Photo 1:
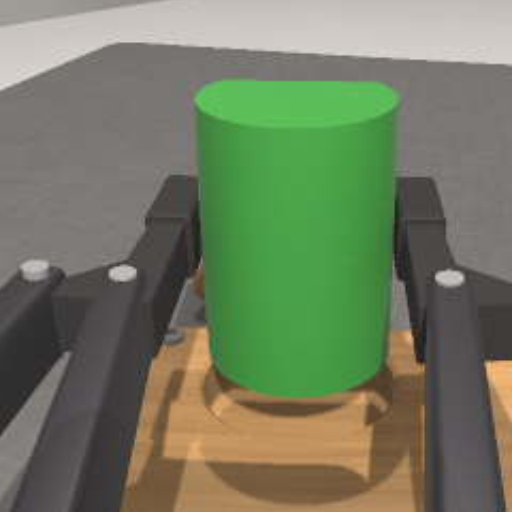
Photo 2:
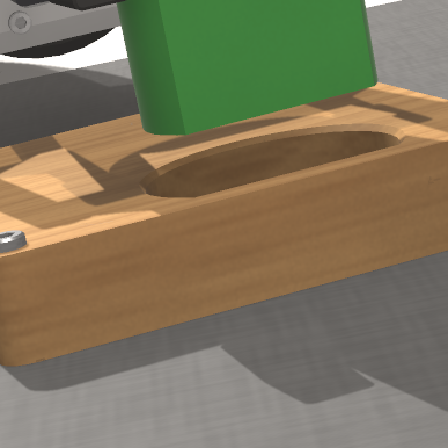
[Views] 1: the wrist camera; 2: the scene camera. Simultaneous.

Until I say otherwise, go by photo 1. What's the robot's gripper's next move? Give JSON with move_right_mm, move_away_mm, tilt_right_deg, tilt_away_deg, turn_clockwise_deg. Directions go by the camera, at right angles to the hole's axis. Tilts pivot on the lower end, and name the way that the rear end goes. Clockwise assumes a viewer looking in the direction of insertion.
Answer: {"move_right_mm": -0.2, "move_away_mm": -0.2, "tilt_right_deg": 0, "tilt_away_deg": 0, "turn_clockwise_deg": 0}

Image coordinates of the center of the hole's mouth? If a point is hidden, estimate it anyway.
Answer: (298, 379)

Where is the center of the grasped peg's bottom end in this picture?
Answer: (299, 344)

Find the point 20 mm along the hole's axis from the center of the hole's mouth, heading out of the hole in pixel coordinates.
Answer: (296, 303)

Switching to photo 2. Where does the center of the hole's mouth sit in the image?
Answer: (270, 159)

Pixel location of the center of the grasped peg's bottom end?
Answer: (259, 103)

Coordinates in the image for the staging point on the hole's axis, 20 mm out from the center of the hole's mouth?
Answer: (248, 37)

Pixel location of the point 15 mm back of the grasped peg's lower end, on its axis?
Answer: (241, 10)

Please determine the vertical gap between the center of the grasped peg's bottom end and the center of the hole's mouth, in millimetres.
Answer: 9.4 mm

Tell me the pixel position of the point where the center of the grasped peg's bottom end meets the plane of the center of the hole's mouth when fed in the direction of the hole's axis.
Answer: (269, 159)

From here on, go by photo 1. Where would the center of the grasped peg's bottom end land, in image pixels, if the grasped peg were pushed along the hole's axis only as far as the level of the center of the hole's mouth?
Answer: (299, 378)
